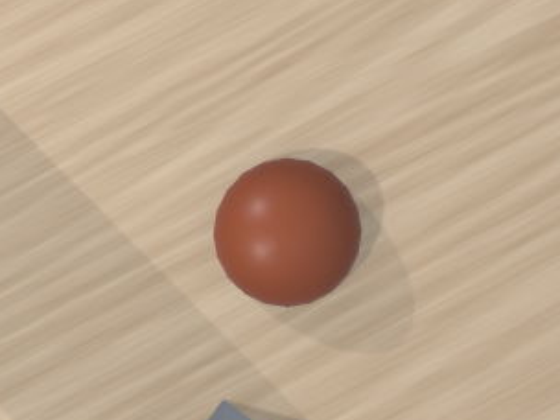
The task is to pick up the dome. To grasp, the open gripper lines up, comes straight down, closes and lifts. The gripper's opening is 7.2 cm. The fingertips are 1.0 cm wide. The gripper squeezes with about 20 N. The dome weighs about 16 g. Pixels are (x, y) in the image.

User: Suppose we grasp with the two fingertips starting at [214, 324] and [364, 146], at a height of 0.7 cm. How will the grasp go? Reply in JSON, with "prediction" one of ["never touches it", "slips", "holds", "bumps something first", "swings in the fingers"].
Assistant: {"prediction": "holds"}
